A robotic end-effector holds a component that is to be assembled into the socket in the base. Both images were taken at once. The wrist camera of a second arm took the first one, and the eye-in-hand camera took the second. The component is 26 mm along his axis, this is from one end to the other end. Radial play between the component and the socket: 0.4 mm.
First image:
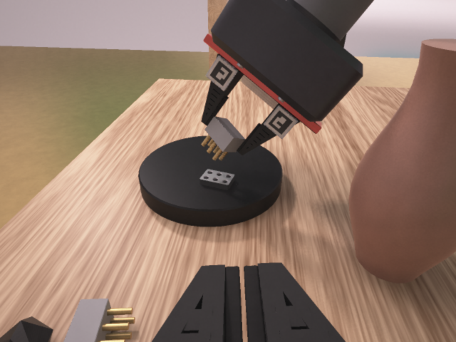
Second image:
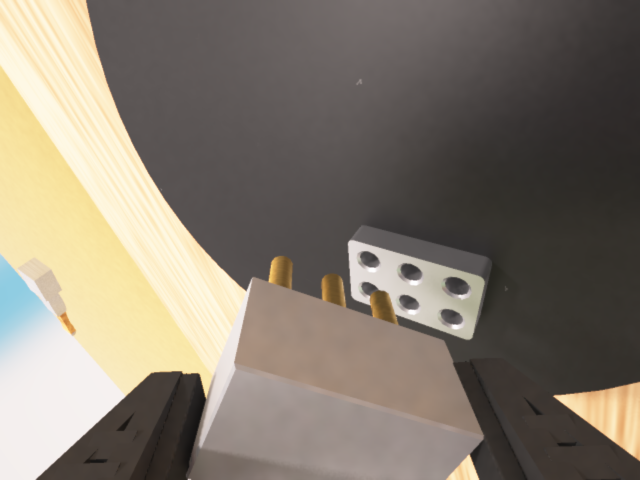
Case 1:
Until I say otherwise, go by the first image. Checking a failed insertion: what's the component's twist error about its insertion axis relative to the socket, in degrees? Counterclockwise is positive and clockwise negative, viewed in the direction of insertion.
-25°
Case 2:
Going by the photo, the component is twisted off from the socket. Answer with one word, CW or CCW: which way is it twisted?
CW
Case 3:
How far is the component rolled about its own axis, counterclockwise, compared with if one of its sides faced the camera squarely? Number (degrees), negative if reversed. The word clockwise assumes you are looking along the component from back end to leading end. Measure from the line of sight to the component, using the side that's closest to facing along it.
-31
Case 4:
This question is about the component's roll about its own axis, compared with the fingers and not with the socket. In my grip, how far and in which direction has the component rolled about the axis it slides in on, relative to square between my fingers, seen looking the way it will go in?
25° clockwise
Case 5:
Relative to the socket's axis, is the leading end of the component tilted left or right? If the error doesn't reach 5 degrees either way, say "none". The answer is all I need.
left
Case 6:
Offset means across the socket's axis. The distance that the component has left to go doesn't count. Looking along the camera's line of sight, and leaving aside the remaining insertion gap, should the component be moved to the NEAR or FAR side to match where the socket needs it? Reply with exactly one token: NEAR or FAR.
NEAR
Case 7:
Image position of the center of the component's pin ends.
(211, 152)
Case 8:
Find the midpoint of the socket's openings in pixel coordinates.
(217, 176)
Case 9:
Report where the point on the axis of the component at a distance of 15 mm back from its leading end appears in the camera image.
(222, 138)
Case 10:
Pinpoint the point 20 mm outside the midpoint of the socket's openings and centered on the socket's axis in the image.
(217, 154)
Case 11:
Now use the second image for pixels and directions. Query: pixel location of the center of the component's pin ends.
(321, 302)
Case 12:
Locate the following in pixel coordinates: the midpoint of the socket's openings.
(409, 289)
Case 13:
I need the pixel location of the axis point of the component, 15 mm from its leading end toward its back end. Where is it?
(325, 376)
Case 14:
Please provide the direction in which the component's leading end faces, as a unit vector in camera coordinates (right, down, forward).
[0.00, -0.47, 0.88]
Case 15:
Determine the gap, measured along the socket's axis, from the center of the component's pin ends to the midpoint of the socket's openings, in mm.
16.1
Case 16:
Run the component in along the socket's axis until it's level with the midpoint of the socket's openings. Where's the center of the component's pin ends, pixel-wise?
(366, 241)
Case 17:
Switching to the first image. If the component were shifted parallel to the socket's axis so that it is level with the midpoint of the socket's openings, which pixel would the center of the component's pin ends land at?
(211, 169)
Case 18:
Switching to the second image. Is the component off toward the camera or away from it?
toward
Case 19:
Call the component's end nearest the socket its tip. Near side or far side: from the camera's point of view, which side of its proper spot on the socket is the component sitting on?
Near side
